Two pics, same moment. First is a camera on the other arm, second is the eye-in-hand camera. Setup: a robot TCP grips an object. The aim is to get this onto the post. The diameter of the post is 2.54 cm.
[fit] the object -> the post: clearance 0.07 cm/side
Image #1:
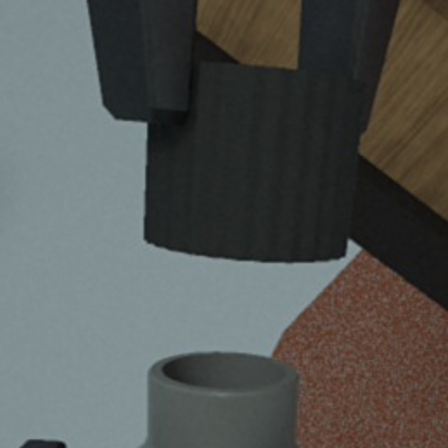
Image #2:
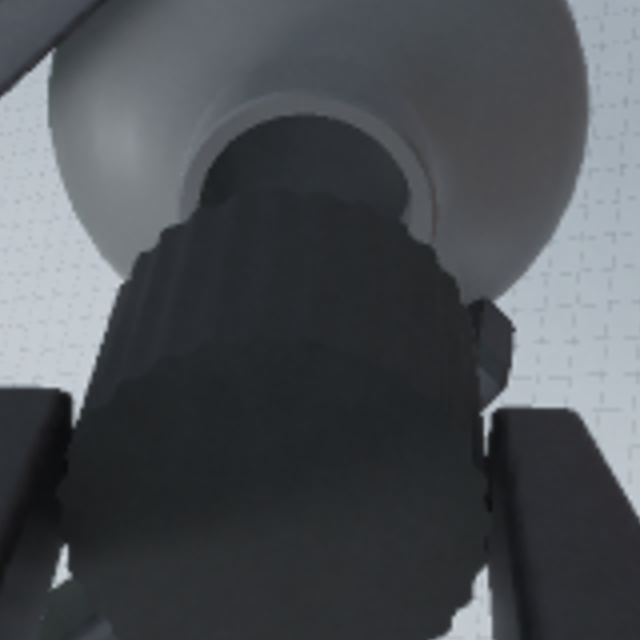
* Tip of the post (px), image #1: (224, 370)
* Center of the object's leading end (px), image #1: (245, 245)
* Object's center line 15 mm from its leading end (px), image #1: (253, 144)
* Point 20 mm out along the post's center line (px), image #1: (228, 249)
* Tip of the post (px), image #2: (305, 216)
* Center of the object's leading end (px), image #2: (291, 355)
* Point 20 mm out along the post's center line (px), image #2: (294, 305)
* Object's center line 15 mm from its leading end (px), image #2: (281, 452)
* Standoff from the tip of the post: 21.2 mm
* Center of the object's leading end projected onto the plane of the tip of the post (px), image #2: (302, 256)
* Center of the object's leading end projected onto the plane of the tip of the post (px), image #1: (240, 375)
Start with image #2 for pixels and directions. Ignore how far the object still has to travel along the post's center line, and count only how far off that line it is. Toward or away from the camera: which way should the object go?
Toward the camera
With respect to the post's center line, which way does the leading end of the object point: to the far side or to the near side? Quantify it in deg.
3° to the near side
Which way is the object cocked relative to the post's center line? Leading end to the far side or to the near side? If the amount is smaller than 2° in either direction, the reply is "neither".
Near side
